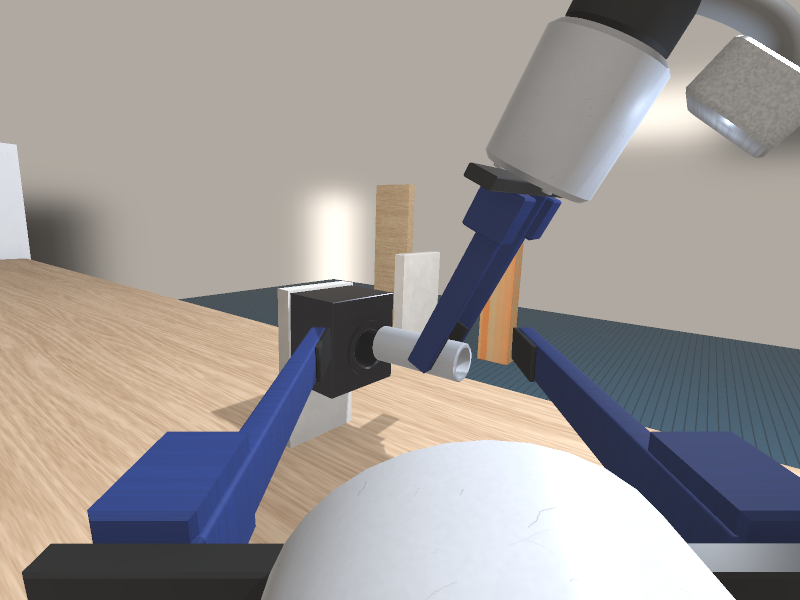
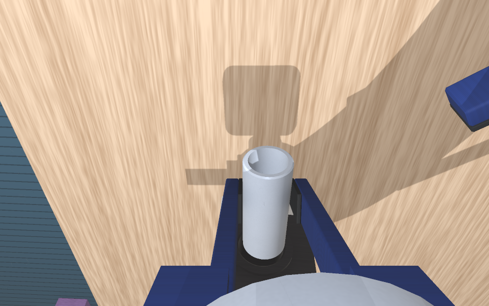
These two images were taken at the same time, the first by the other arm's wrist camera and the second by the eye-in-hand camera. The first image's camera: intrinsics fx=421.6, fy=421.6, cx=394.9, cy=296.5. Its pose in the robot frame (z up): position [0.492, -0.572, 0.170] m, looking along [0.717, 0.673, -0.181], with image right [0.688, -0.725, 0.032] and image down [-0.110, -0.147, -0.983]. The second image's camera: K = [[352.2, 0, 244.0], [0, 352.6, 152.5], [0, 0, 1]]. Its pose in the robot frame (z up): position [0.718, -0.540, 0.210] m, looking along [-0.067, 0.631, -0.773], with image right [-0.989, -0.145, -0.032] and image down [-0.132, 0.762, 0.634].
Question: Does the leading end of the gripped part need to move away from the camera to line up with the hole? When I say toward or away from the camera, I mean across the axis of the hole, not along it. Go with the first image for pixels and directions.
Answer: Yes
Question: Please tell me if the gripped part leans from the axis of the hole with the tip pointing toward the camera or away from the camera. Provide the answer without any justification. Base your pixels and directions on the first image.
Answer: Toward
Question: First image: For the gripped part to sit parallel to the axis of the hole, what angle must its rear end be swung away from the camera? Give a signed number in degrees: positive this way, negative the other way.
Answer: -6
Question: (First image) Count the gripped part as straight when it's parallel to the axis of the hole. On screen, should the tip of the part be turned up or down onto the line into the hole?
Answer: up
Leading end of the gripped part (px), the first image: (383, 343)
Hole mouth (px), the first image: (370, 348)
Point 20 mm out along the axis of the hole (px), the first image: (391, 355)
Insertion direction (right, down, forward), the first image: [-0.75, -0.14, 0.64]
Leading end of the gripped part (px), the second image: (263, 241)
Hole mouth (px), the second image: (261, 244)
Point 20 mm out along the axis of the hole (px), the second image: (265, 223)
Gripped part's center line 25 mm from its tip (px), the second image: (265, 211)
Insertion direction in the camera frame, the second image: [-0.10, 0.77, 0.63]
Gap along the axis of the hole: 12 mm
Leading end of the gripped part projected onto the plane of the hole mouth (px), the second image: (260, 254)
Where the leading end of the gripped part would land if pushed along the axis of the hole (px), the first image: (370, 339)
